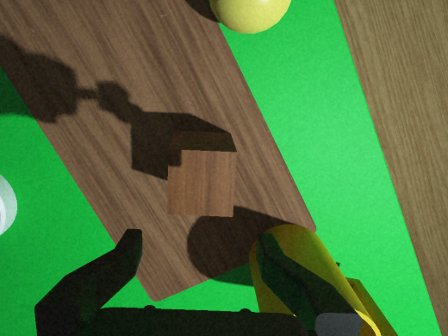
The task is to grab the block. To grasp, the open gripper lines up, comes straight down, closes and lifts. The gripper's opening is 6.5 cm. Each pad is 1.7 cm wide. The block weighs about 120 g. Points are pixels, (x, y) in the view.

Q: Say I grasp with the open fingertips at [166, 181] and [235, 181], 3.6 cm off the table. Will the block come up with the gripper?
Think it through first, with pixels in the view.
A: Way in: clear.
The fingers overlap it by 2.4 cm from their tips.
Width at the pads: 5.7 cm
Once gripped, the pads press on it head-on.
Weight: about 120 g
Center of mass: [201, 169], 0.9 cm horizontally from the middle of where it's gripped
The pads can hold that.
Answer: Yes
